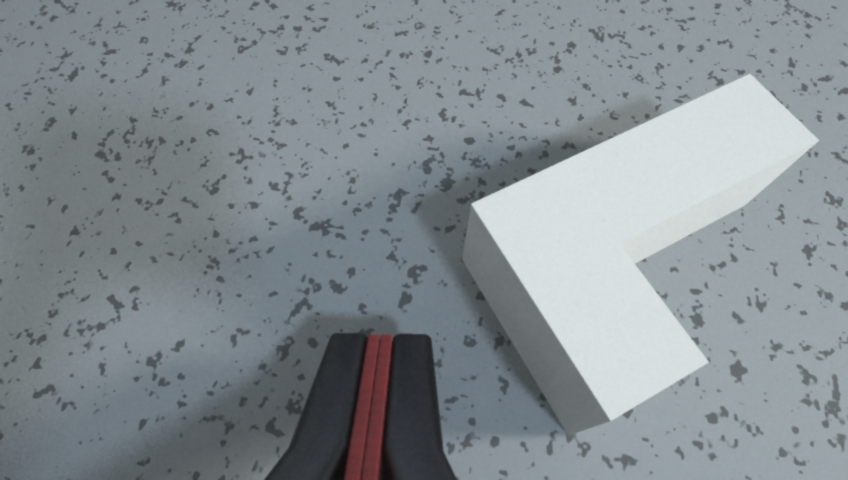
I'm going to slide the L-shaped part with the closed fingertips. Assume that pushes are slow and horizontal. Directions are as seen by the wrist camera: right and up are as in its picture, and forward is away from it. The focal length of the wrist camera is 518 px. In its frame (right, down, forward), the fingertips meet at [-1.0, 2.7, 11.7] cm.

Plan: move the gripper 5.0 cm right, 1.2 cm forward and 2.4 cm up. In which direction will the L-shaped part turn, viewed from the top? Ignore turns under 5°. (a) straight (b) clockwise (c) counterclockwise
a
